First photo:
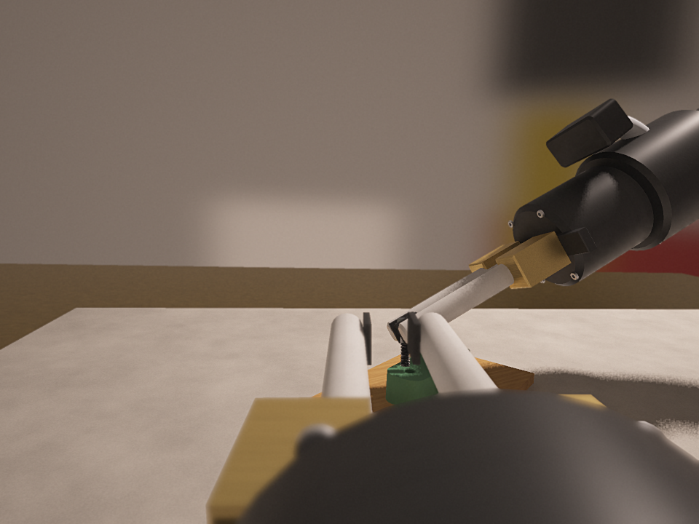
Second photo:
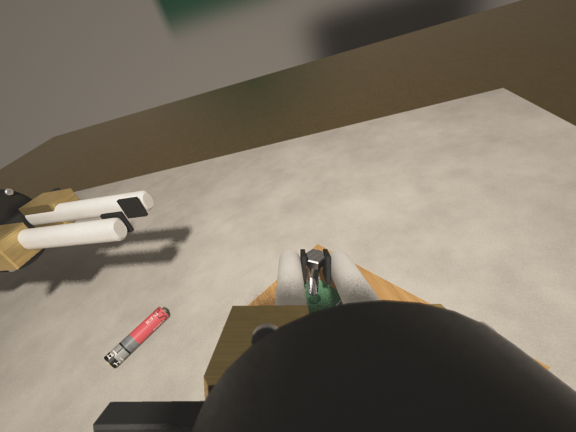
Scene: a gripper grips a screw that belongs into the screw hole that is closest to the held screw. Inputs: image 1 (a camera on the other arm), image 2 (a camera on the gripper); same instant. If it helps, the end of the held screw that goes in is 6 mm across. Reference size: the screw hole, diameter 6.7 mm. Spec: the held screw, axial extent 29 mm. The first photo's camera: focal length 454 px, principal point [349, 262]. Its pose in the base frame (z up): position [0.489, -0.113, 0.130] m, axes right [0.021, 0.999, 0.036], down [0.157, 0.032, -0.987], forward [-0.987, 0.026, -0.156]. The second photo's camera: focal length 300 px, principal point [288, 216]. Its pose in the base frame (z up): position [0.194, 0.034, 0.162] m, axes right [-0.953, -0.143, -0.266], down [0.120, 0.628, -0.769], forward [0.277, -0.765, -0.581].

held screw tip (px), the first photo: [405, 366]
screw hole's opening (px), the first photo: [409, 370]
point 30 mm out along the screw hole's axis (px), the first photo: [412, 322]
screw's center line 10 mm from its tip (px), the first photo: [405, 349]
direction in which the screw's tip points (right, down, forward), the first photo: [-0.02, 0.99, -0.10]
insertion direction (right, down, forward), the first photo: [-0.04, 0.99, 0.16]
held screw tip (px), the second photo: [312, 291]
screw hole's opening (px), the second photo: [314, 298]
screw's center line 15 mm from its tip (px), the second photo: [314, 273]
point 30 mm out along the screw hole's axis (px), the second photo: [301, 262]
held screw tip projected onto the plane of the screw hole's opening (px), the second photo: [314, 294]
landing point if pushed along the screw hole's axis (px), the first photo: [404, 370]
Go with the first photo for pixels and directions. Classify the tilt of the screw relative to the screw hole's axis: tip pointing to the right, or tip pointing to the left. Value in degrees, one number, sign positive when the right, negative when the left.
3
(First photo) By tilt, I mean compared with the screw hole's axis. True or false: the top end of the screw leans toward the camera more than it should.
False
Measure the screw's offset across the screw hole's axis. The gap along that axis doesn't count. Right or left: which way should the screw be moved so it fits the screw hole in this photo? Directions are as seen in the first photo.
right
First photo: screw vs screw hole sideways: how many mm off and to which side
3 mm, left
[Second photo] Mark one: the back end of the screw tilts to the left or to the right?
right
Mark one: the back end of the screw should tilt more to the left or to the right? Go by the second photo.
left
